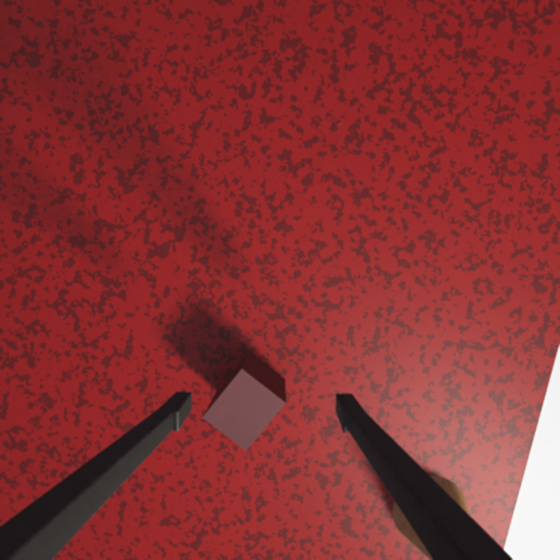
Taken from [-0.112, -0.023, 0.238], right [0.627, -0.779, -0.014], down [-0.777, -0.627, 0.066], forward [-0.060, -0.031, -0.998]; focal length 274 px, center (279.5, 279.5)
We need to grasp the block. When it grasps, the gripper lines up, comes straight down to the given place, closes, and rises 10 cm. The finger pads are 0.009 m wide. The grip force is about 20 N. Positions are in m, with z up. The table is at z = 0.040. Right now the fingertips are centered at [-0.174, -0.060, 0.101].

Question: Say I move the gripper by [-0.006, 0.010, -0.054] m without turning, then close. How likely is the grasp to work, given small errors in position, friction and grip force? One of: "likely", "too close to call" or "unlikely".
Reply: unlikely

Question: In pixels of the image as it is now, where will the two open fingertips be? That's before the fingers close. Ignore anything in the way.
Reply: [200, 360] and [304, 360]

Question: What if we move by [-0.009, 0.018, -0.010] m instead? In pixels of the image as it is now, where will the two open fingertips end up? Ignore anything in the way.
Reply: [162, 382] and [296, 384]

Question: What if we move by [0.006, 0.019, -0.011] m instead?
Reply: [178, 362] and [311, 363]

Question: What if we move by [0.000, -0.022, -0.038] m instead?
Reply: [237, 392] and [350, 393]

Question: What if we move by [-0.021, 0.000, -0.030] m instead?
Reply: [187, 401] and [305, 403]

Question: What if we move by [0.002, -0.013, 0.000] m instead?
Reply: [214, 412] and [358, 414]

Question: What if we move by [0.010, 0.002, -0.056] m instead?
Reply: [224, 348] and [327, 349]

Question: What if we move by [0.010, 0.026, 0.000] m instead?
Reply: [163, 354] and [308, 356]

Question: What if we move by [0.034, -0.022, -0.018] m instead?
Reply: [268, 364] and [397, 365]
